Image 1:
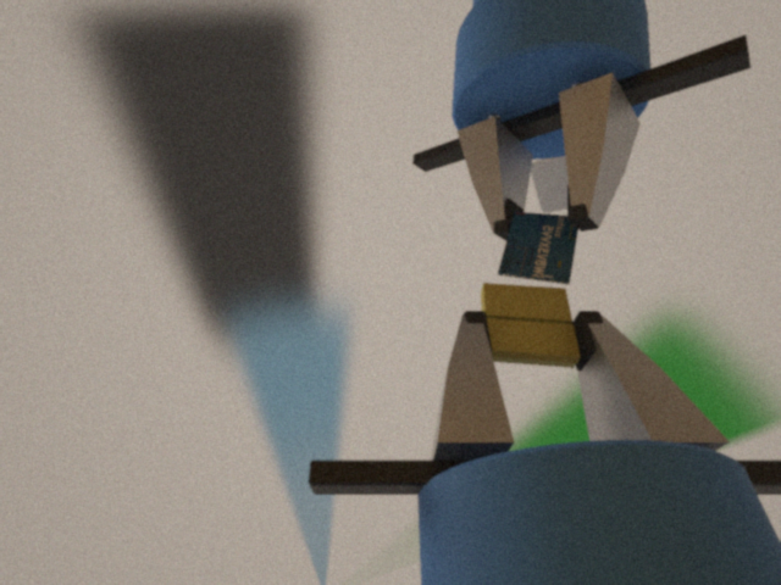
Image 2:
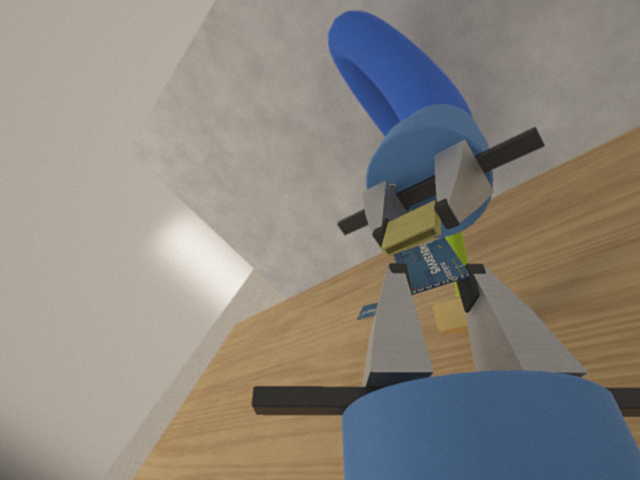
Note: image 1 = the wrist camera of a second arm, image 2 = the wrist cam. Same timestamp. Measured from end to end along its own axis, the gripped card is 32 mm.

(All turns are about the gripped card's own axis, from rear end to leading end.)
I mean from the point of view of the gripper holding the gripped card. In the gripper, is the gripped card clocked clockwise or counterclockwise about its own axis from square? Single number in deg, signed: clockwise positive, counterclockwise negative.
-23
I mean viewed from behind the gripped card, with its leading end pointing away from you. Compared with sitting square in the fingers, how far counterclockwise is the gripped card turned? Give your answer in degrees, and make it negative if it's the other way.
+23
